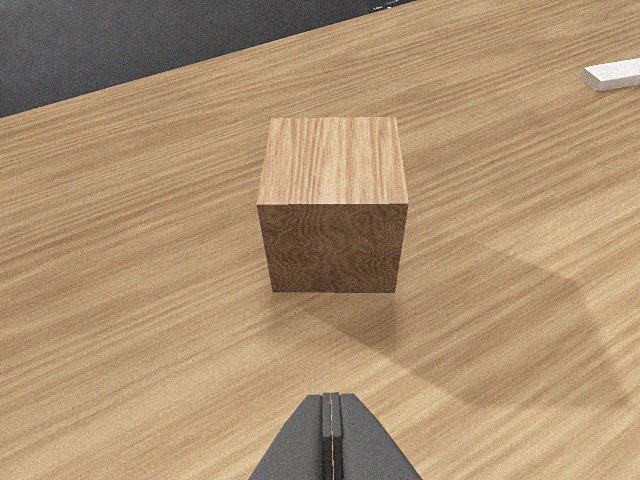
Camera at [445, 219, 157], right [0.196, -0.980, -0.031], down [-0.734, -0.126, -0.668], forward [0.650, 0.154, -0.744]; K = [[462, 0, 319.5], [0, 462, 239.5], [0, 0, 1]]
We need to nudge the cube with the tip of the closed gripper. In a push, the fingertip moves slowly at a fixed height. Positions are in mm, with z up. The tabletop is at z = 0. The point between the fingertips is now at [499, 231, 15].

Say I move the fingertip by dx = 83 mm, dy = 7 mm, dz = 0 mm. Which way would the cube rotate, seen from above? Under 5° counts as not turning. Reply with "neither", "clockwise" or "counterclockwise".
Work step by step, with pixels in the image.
The push goes from [331, 414] to [350, 221].
In the image, it goes mostly up.
The center of mass is at [333, 206]. Projected to the push's height, it's at [333, 223].
The push's line passes right of the center of mass.
Pushing up, right of the center of mass, turns it counterclockwise.
Answer: counterclockwise
